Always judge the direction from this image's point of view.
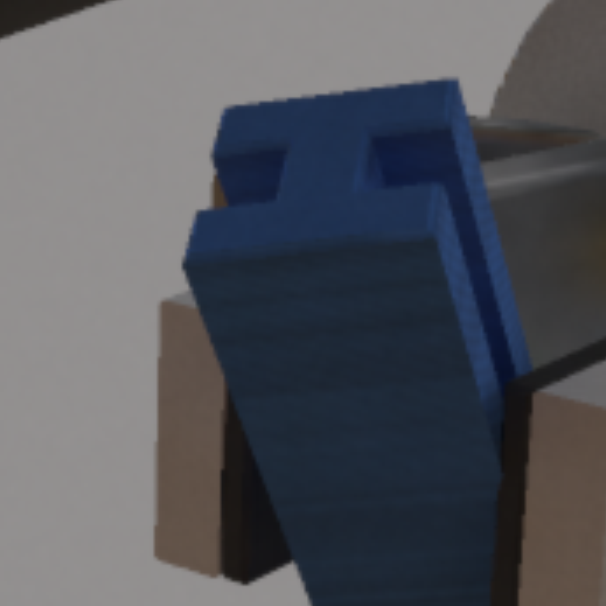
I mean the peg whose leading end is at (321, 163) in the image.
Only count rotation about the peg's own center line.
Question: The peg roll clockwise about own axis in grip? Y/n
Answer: No
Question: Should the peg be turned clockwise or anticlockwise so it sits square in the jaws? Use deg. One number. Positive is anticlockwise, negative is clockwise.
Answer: -25
